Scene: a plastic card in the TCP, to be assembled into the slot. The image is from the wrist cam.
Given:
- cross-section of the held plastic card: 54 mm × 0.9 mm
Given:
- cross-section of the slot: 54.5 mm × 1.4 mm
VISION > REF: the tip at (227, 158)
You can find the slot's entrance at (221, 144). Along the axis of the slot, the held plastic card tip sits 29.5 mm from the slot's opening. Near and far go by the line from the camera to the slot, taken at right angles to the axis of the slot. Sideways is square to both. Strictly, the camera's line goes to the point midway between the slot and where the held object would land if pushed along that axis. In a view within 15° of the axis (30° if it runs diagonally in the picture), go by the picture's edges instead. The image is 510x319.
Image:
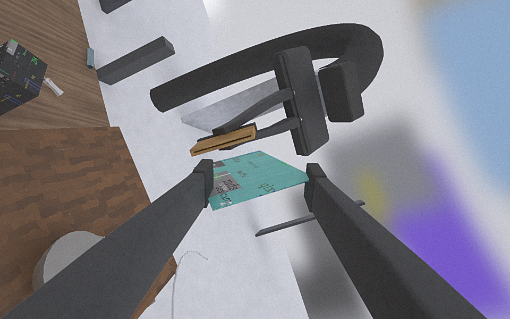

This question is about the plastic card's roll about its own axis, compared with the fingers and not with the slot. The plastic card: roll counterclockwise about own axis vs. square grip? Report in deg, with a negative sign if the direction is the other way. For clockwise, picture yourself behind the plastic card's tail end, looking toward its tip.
13

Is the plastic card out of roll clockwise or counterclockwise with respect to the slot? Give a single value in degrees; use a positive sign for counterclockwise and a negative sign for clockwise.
-7

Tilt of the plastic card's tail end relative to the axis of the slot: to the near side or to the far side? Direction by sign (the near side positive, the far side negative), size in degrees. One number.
14

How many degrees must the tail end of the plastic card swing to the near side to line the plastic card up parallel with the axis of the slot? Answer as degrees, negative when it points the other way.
-14

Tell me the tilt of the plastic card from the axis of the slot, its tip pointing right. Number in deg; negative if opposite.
-15

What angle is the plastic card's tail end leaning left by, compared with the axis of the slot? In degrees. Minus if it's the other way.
-15

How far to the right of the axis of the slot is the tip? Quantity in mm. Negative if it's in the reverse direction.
10

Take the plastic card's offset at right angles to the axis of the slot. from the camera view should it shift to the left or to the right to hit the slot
to the left
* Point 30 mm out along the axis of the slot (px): (215, 153)
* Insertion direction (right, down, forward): [0.03, -0.28, 0.96]
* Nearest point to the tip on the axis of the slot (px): (216, 153)
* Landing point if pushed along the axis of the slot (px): (232, 149)
